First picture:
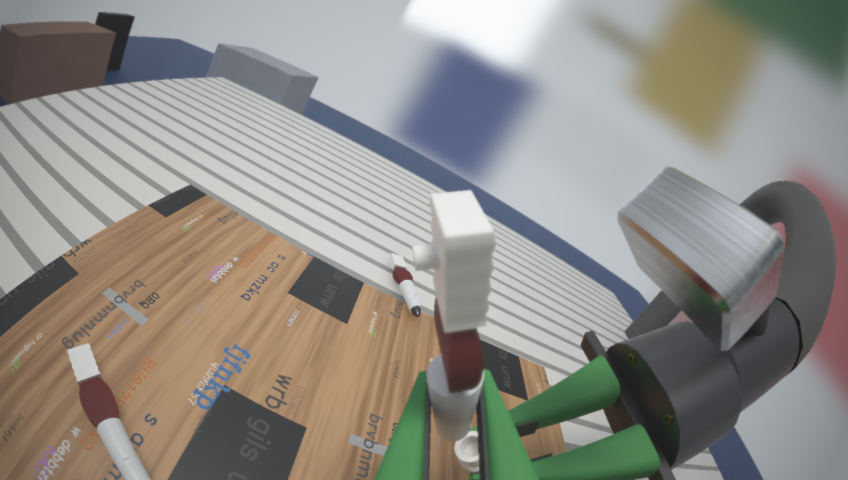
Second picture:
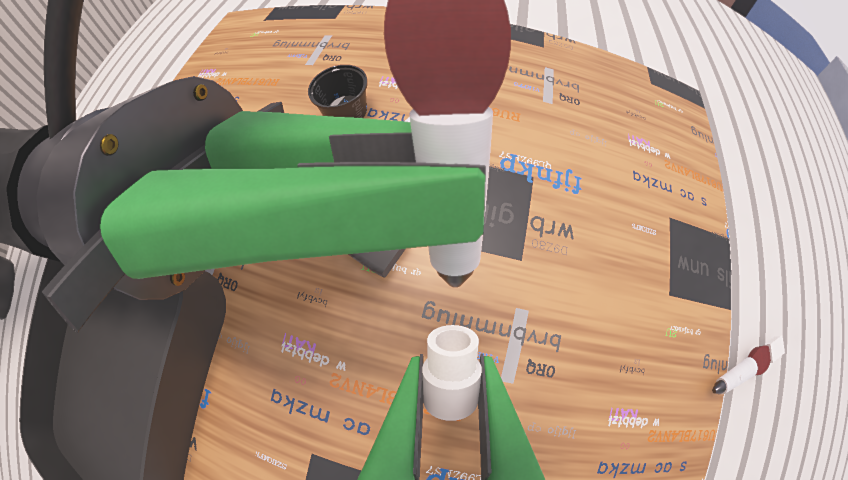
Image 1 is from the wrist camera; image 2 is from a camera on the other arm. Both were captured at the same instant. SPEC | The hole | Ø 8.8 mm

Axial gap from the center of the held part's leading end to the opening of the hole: 15.0 mm
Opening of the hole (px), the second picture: (453, 339)
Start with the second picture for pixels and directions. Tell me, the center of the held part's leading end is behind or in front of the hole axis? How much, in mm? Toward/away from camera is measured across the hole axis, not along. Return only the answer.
Behind, 2.9 mm
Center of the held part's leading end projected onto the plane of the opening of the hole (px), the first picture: (463, 447)
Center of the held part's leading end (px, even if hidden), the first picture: (452, 434)
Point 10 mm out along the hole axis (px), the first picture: (464, 437)
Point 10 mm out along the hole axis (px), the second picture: (453, 306)
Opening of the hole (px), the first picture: (471, 446)
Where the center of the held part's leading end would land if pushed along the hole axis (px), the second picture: (454, 333)
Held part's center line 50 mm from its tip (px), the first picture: (456, 350)
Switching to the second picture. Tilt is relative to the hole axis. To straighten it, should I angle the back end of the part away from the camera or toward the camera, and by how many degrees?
Away from the camera, 17.6 degrees
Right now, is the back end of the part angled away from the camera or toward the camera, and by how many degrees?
Toward the camera, 17.6 degrees
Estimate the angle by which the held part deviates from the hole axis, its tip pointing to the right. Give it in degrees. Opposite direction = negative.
1.3
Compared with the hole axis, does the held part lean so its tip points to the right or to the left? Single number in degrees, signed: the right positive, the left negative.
1.3
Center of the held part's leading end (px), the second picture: (455, 282)
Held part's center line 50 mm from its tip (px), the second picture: (448, 54)
